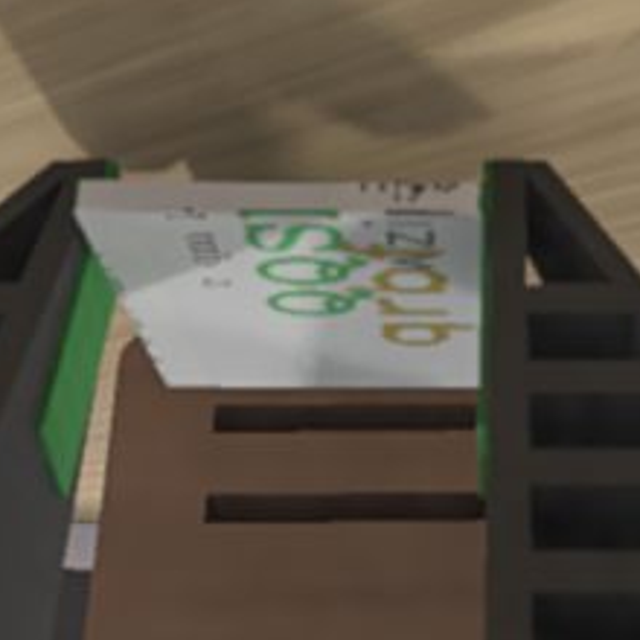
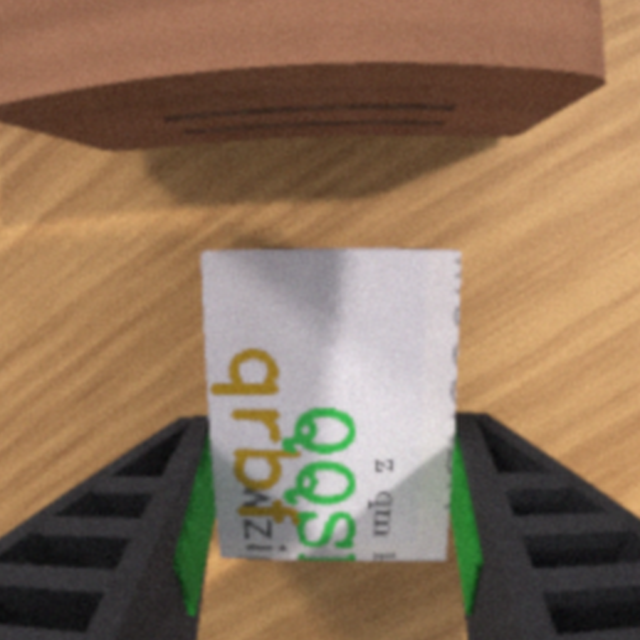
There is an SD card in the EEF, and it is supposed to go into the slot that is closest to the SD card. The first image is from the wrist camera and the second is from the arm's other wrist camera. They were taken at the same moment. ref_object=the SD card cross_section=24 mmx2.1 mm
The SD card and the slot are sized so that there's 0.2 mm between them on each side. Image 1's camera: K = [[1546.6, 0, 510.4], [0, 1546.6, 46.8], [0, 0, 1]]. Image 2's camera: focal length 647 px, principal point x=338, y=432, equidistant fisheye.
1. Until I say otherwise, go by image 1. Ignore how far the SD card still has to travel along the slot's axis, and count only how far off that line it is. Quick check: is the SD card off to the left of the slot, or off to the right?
It's off to the left.
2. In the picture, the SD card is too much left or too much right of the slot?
Too much left
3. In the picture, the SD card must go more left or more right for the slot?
More right
